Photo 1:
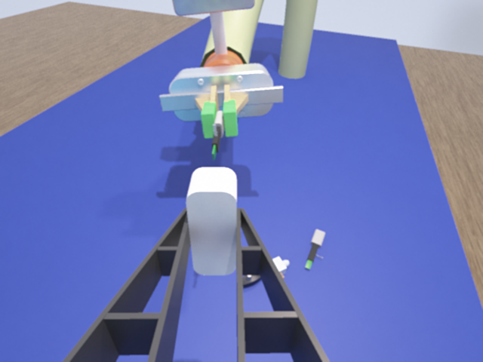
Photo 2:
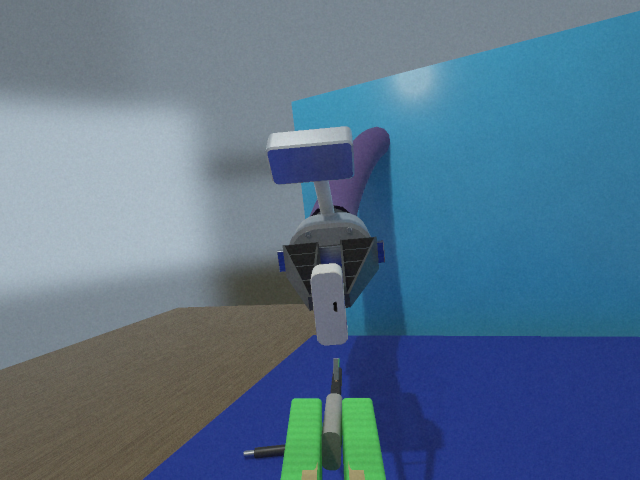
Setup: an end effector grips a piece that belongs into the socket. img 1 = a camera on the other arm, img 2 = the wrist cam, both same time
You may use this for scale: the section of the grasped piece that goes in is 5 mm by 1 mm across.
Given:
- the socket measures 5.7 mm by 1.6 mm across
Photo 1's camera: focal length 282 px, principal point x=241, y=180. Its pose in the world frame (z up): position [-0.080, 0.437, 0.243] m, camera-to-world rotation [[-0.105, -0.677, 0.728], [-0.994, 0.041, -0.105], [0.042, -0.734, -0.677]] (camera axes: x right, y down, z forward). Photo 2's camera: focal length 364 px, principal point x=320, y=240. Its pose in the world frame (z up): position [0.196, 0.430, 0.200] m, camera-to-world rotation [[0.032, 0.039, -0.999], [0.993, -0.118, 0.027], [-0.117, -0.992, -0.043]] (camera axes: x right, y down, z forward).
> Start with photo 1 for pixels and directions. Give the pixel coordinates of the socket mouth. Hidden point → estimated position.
x=207, y=208
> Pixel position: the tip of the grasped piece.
x=213, y=157
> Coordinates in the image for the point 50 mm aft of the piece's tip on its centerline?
x=220, y=118
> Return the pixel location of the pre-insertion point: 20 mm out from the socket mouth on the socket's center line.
x=210, y=182
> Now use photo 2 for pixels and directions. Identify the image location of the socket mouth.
x=335, y=306
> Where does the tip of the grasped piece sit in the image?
x=338, y=363
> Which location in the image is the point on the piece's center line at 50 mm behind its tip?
x=331, y=449
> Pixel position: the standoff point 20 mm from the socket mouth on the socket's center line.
x=335, y=323
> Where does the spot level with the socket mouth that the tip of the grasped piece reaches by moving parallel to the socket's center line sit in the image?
x=337, y=312
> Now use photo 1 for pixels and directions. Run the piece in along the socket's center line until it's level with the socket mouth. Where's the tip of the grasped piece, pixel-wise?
x=206, y=214
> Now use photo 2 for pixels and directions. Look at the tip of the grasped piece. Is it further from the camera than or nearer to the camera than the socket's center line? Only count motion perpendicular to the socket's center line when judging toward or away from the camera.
Further
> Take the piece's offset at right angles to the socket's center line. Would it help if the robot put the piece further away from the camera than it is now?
No
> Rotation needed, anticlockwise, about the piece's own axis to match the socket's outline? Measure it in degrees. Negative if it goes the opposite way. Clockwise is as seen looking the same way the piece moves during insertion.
5
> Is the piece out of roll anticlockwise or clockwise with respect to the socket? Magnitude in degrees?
Clockwise, 5°
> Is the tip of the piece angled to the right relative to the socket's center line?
Yes
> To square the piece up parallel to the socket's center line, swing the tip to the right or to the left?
Left
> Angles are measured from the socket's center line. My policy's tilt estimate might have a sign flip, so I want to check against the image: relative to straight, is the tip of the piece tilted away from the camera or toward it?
The tip is tilted away from the camera.
